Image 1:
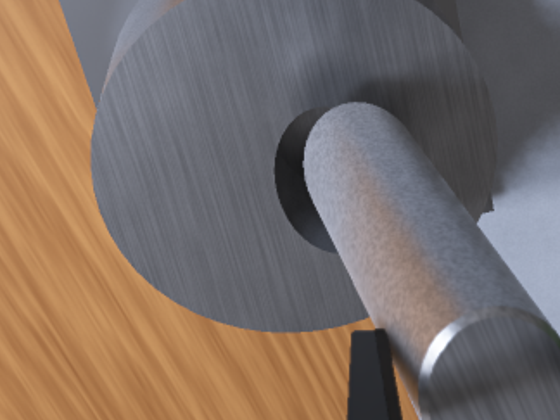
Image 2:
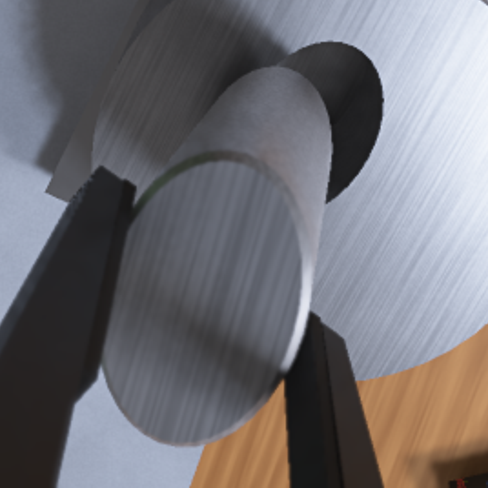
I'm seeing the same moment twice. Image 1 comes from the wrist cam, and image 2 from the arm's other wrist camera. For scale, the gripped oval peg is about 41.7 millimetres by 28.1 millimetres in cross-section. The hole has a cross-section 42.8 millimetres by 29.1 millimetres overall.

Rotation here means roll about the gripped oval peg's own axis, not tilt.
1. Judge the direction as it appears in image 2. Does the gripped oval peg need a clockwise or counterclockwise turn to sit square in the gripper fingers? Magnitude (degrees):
23 deg clockwise

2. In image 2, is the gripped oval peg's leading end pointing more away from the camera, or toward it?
Away

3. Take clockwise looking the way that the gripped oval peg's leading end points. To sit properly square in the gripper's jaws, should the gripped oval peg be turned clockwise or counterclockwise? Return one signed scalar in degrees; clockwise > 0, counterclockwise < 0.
+23

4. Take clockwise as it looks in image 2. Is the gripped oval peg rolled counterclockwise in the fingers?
Yes

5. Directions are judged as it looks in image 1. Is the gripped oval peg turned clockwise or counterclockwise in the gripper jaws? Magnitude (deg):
23 deg counterclockwise
